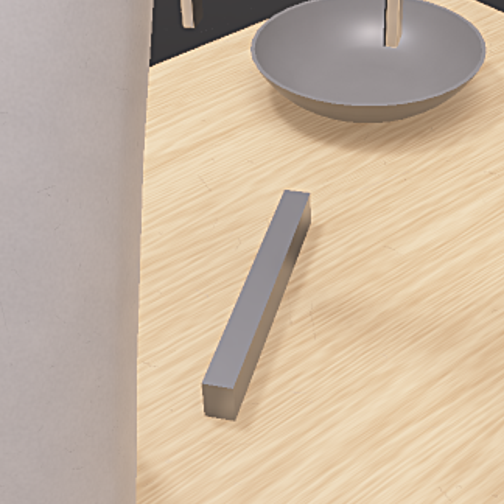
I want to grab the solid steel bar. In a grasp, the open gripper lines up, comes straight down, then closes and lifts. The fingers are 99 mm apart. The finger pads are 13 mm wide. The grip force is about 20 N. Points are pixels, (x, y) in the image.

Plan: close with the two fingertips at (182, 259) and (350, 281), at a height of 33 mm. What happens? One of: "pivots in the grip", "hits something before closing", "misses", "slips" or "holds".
misses
